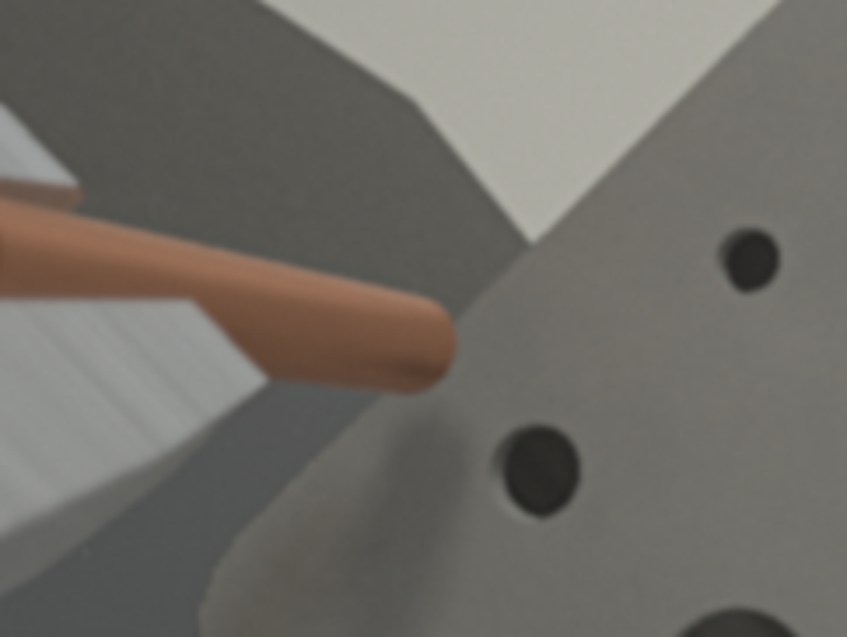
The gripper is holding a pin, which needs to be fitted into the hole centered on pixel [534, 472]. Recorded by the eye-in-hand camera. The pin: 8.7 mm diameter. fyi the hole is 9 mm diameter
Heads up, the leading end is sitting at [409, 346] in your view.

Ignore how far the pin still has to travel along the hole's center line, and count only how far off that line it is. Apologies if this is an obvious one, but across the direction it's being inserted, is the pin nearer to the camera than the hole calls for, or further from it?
further
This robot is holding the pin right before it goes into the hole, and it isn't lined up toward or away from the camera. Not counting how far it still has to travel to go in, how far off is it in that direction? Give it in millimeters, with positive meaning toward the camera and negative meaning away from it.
-9 mm
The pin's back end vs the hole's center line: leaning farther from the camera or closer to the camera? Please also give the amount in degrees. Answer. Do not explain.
Farther, 2°
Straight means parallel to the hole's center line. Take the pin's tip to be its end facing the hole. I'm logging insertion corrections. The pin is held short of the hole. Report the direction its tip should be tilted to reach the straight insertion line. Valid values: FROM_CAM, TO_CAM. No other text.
FROM_CAM
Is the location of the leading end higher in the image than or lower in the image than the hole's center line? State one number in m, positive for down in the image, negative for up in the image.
-0.010
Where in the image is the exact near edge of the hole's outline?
[581, 477]
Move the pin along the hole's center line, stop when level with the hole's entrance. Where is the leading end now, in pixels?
[459, 355]
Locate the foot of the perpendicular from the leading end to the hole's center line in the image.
[489, 470]
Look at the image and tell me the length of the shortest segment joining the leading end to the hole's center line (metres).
0.013 m
